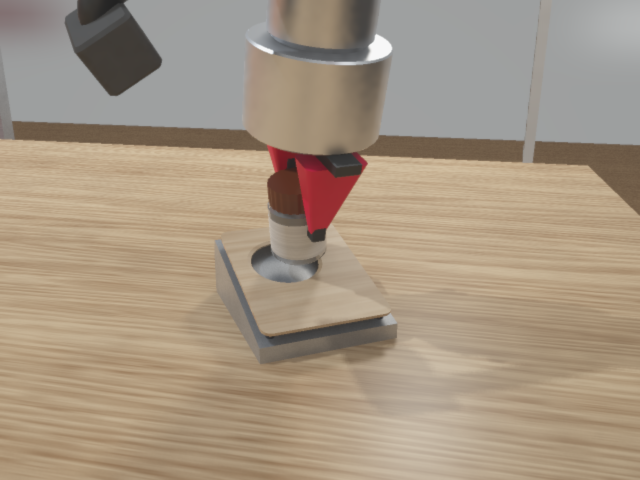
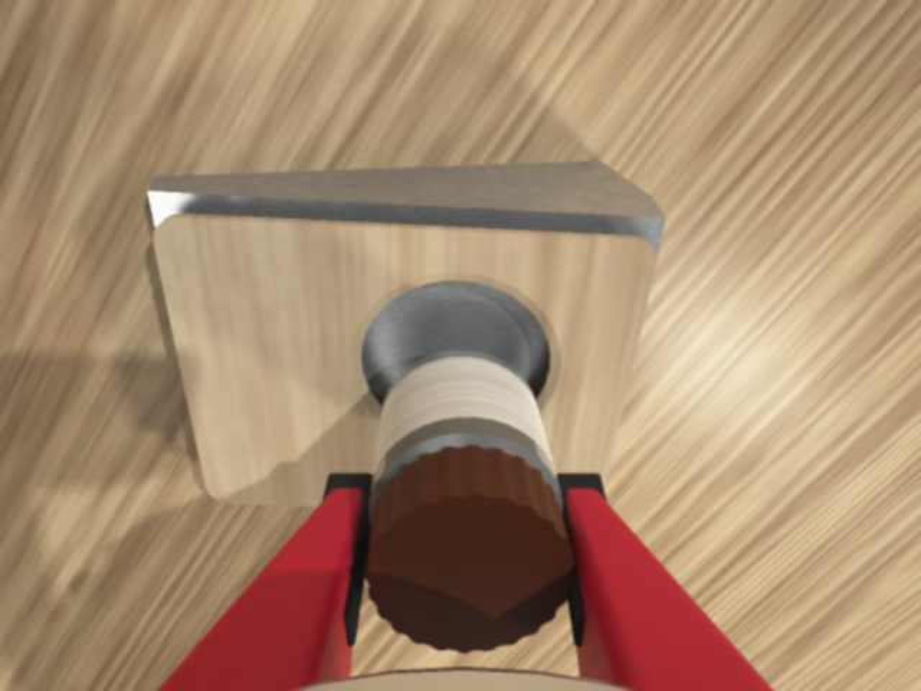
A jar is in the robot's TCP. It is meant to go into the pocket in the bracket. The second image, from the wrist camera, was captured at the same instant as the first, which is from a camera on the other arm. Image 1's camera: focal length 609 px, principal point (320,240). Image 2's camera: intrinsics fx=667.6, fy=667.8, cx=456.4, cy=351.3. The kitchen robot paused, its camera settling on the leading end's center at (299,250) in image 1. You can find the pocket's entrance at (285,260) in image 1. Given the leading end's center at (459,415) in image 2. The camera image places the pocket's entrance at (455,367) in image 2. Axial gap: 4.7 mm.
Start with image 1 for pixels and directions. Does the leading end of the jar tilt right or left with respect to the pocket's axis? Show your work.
Leading end at (299,250)
30 mm back along its center line: (296,205)
If it were straight, that would be at (304,205)
The difference has a component of 7.5 px left
At about 1.84 px/mm, that's 7.5 / 1.84 = 4.1 mm
Its back end leans asin(4.1 / 30) = 8° that way, so its leading end points right
Answer: Right
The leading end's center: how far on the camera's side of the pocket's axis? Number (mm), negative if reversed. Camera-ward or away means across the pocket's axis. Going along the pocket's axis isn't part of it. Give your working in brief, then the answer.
Image 1: leading end at (299,250), pocket at (285,260)
Image 2: leading end at (459,415), pocket at (455,367)
Let g be the gap along the axis, d the offset away from image 1's camera, and s the offset to the right in image 1
s ≈ 7.6 mm
In image 1 it looks 6.3 mm out along the axis: 0.82 g + 0.58 d - 0.01 s = 6.3
In image 2 it looks 0.9 mm across the axis (right is positive): 0.91 d - 0.41 s = 0.9
Solving: g = 4.7 mm, d = 4.4 mm
Answer: -4.4
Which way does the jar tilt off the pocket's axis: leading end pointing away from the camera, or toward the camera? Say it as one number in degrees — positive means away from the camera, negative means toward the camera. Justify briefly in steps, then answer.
If it were straight, the jar would be seen about 56° from end-on
It's seen about 55° from end-on
Its back end leans 56 - 55 = 1° toward the camera, so its leading end points away from the camera
Answer: 1
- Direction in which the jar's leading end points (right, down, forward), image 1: [0.03, 0.83, 0.56]
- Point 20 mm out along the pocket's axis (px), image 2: (454,430)
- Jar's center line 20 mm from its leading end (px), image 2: (463,473)
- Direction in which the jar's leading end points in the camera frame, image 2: [-0.03, -0.43, 0.90]
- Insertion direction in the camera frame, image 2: [0.01, -0.54, 0.84]
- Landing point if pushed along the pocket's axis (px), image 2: (459,401)
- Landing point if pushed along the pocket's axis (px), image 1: (298,257)
